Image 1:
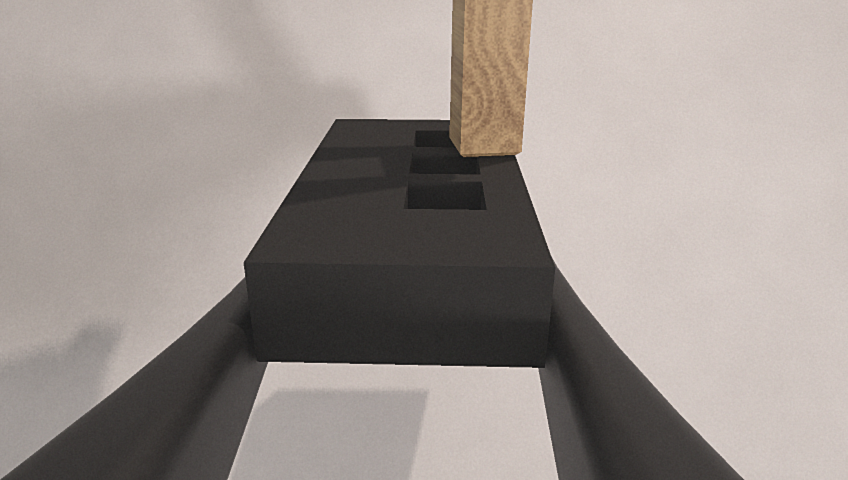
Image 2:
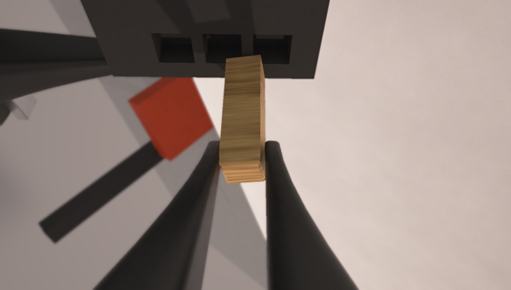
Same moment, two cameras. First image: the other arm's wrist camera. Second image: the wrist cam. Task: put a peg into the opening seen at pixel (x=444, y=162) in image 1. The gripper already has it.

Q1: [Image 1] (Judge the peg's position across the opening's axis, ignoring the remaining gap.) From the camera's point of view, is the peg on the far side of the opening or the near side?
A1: The far side
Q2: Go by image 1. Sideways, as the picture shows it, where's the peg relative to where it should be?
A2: Too far right
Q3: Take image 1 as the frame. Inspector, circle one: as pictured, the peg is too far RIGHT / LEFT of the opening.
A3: Right
